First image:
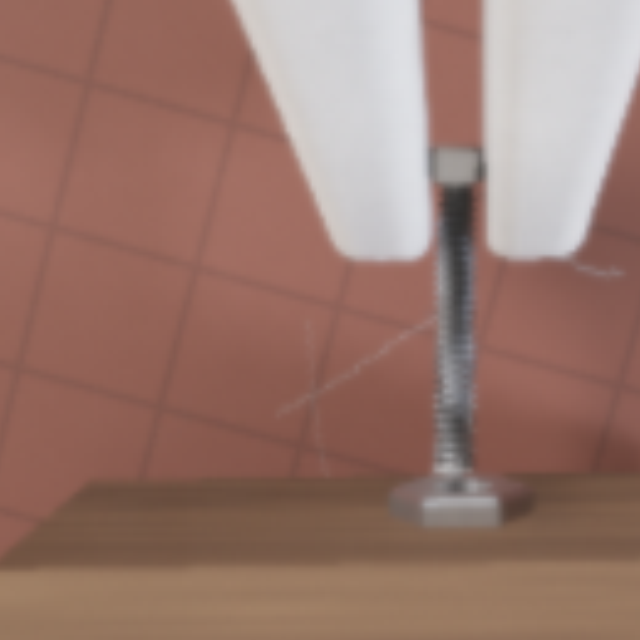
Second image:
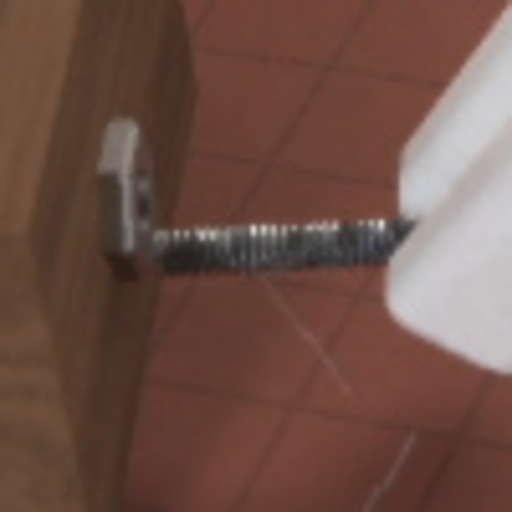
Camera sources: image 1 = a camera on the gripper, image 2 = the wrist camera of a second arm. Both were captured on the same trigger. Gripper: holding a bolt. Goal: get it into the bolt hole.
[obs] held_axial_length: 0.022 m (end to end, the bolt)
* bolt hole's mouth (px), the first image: (461, 486)
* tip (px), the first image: (454, 469)
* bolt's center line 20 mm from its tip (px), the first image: (456, 179)
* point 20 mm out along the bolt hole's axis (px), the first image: (456, 183)
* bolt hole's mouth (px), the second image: (143, 200)
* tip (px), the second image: (159, 254)
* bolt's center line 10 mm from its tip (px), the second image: (319, 246)
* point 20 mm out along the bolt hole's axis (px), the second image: (473, 191)
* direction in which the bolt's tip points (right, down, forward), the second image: [-0.98, 0.04, 0.18]
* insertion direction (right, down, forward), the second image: [-0.99, 0.02, 0.12]
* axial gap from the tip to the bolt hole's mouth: 0.2 mm
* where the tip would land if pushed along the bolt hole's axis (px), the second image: (155, 254)
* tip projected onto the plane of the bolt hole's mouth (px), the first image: (454, 473)
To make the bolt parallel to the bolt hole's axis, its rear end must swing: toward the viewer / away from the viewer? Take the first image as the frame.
away
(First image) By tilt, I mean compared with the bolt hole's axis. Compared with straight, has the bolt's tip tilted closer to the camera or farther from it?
Farther from the camera.
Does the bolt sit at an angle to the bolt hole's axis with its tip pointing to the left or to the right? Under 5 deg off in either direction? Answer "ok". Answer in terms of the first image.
ok
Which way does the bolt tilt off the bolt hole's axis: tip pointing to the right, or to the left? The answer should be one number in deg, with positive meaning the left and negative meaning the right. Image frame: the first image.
1
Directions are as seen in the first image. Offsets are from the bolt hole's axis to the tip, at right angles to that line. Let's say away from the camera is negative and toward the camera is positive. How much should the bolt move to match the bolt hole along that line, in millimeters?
+4.7 mm
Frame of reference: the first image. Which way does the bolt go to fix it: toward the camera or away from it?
Toward the camera, 4.7 mm.
